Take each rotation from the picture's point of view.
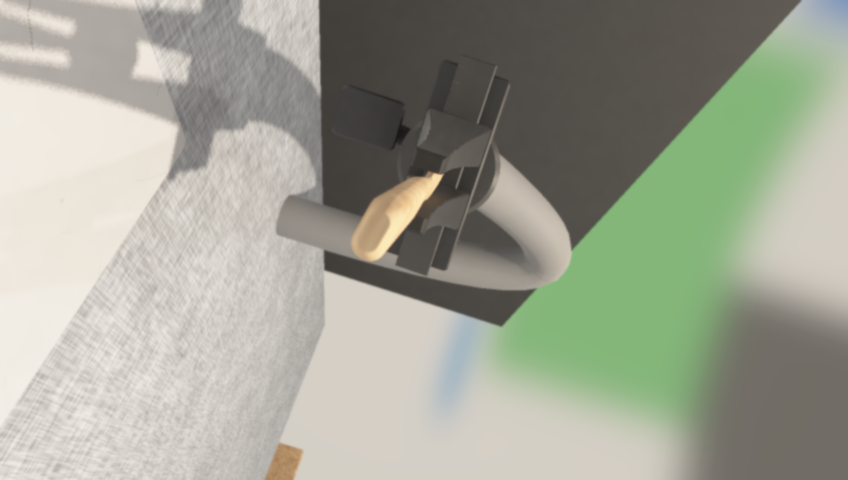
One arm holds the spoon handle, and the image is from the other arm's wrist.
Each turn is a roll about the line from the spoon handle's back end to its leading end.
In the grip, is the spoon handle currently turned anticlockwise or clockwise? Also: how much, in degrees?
Clockwise, 13°
